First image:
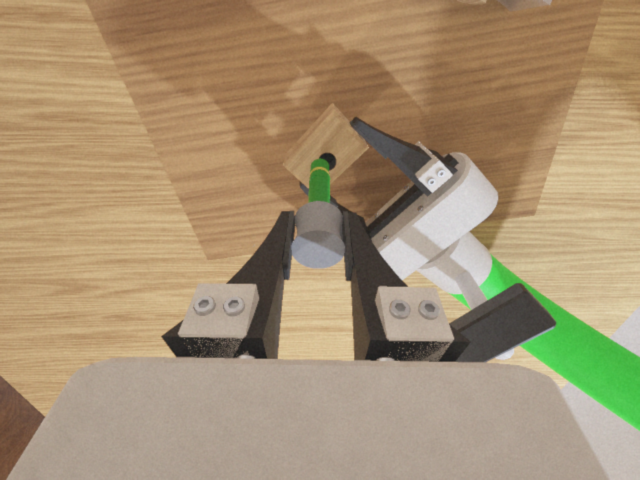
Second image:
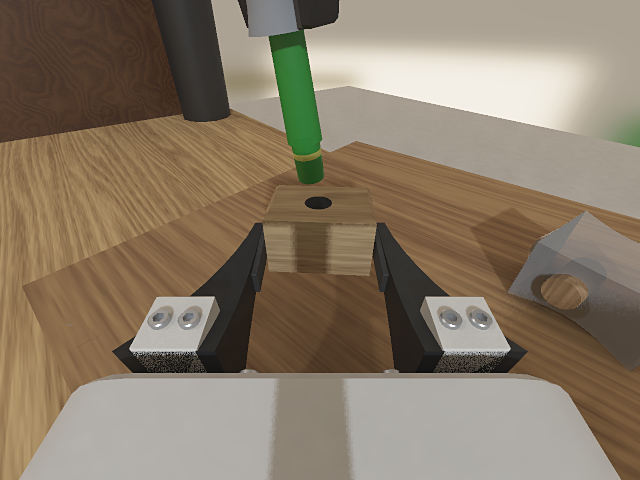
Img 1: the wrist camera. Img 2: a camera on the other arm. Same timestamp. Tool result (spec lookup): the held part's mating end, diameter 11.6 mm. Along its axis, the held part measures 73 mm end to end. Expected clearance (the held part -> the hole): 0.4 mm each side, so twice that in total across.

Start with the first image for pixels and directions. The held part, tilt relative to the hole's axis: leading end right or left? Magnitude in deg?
1° right
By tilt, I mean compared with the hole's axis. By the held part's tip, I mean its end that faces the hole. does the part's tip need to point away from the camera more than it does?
yes
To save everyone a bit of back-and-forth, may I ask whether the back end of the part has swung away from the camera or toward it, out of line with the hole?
Away
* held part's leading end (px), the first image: (319, 166)
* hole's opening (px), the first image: (327, 161)
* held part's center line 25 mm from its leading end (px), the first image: (319, 189)
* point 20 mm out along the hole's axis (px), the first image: (328, 172)
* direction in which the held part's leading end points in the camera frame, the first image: [0.01, -0.69, 0.73]
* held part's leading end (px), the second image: (311, 177)
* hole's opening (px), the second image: (318, 202)
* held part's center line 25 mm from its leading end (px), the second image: (301, 119)
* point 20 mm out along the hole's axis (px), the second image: (318, 158)
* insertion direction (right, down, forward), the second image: [-0.01, 0.81, 0.59]
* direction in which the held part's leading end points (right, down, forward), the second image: [0.14, 0.74, 0.66]
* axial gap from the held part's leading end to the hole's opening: 10.2 mm
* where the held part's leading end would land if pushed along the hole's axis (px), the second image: (311, 198)
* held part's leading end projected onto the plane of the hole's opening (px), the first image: (319, 161)
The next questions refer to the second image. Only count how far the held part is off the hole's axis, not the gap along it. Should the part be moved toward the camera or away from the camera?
toward the camera
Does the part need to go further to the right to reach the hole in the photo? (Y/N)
Y
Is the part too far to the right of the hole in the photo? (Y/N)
N
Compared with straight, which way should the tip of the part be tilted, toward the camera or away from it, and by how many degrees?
Toward the camera, 6°
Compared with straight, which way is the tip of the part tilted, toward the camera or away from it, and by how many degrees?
Away from the camera, 6°
